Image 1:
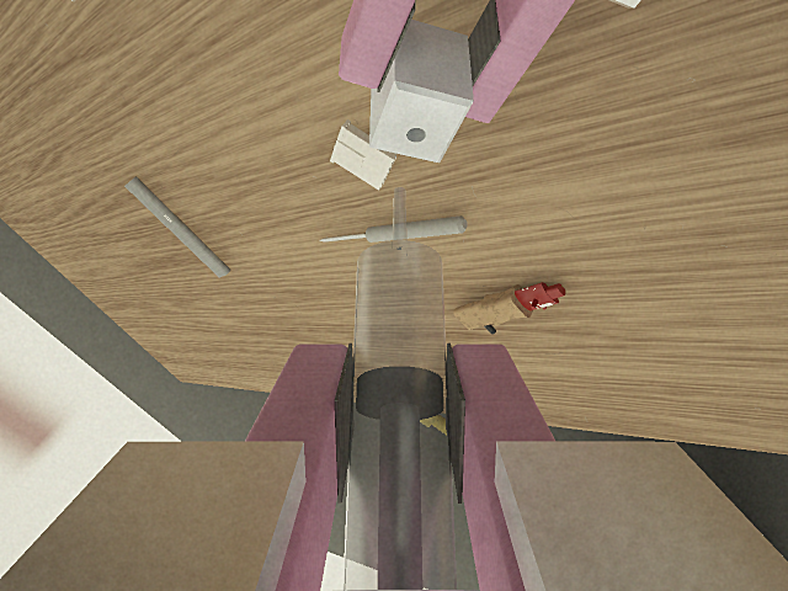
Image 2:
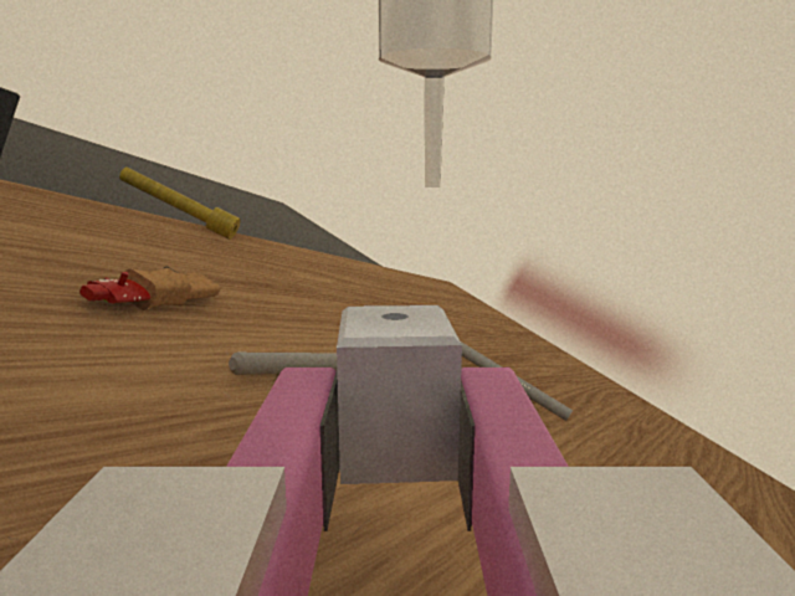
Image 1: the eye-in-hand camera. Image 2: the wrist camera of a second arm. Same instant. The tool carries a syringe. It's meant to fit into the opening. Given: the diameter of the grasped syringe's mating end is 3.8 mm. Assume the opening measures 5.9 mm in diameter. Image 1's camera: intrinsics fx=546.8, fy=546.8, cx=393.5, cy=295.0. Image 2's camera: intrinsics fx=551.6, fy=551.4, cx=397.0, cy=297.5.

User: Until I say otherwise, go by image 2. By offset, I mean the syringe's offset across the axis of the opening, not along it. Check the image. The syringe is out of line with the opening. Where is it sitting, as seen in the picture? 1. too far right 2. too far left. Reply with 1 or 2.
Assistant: 1
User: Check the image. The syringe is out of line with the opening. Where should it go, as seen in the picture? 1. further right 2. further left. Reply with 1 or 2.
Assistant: 2
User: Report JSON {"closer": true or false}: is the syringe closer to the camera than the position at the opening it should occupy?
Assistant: {"closer": true}
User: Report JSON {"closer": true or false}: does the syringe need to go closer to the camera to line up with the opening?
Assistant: {"closer": false}
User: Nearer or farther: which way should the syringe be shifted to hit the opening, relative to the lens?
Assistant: Farther
